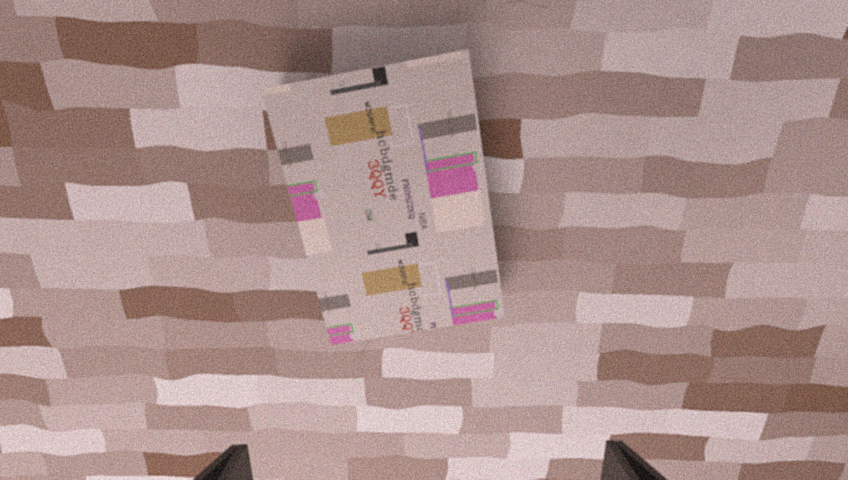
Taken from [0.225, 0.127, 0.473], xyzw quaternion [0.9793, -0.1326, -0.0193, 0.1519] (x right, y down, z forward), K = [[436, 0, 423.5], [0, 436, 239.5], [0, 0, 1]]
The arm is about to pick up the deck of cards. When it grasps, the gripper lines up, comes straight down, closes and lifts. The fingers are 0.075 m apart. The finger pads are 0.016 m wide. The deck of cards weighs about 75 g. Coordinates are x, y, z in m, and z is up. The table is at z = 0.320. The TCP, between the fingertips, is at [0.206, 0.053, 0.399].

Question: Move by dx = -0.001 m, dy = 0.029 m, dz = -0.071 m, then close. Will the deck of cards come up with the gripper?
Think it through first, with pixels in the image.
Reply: Open fingertips: [294, 248] and [508, 245]
Their height above the table: 0.008 m
Way in: clear.
The fingers overlap it by 0.009 m from their tips.
Width at the pads: 0.065 m
Once gripped, the pads press on it about 10° from head-on.
Weight: about 75 g
Center of mass: [394, 206], 0.015 m horizontally from the middle of where it's gripped
The pads can hold that.
Answer: Yes.
